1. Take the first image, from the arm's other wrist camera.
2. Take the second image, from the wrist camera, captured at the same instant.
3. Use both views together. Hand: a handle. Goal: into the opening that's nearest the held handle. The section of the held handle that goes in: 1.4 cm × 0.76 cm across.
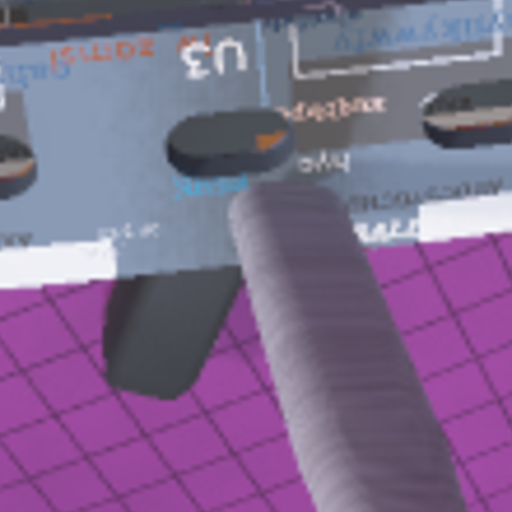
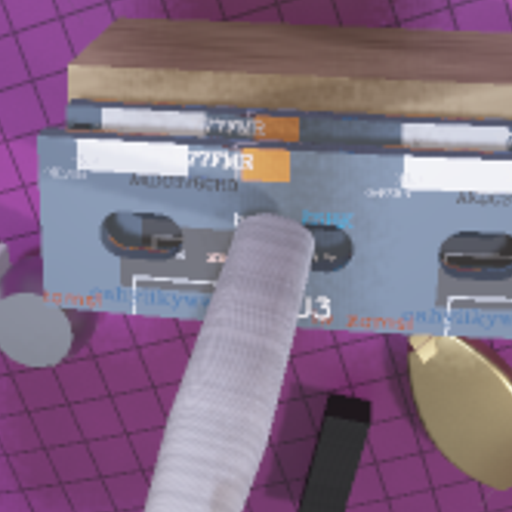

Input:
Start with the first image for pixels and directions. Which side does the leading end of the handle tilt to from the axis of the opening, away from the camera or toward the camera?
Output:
away
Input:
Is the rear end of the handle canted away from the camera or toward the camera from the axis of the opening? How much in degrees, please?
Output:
toward, 9°
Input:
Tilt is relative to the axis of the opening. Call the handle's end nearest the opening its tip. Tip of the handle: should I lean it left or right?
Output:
Right.
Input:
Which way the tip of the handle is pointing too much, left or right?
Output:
It points too much to the left.
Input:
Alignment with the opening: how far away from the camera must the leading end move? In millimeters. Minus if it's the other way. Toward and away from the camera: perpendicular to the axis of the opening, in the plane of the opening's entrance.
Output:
-6.0
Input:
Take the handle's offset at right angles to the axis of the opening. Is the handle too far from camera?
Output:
Yes
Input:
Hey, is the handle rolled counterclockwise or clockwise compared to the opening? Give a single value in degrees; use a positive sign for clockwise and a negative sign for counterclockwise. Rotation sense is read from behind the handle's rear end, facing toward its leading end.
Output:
10
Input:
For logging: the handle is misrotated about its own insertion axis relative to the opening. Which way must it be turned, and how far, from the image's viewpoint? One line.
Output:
counterclockwise 10 degrees
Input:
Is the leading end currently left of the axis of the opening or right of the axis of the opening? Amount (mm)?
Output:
right, 5.1 mm
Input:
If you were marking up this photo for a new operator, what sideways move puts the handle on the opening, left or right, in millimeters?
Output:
Left, 5.1 mm
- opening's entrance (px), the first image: (230, 144)
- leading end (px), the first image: (282, 199)
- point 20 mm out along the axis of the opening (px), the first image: (245, 246)
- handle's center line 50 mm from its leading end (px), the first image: (364, 430)
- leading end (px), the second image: (278, 226)
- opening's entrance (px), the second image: (309, 247)
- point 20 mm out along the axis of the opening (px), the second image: (301, 296)
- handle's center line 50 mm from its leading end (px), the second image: (222, 415)
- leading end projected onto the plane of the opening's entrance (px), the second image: (281, 216)
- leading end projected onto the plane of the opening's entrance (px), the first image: (278, 177)
